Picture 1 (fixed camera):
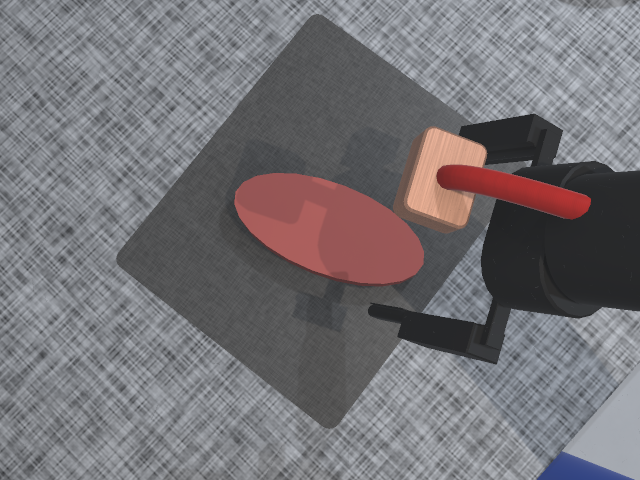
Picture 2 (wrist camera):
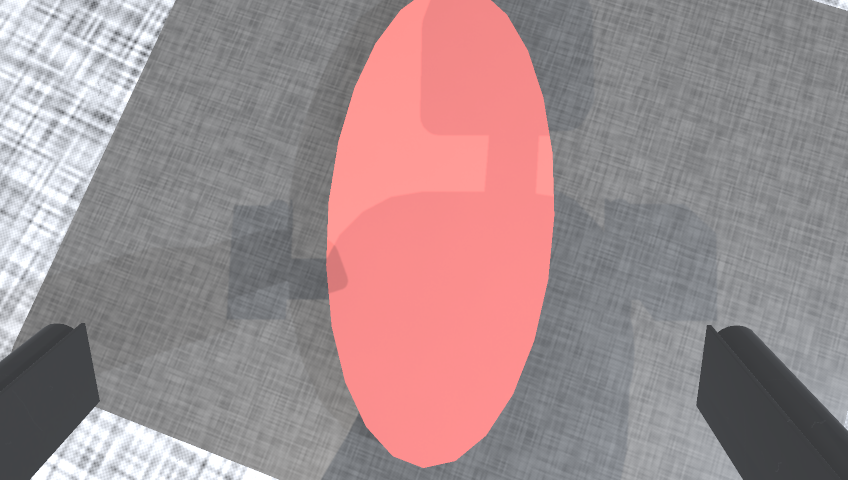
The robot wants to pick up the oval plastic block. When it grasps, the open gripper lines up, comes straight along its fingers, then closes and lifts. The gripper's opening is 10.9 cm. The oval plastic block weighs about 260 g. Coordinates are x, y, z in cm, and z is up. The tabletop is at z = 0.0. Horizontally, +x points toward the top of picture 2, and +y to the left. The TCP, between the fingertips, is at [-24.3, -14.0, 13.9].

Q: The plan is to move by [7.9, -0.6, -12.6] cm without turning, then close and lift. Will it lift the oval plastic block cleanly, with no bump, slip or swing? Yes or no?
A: Yes
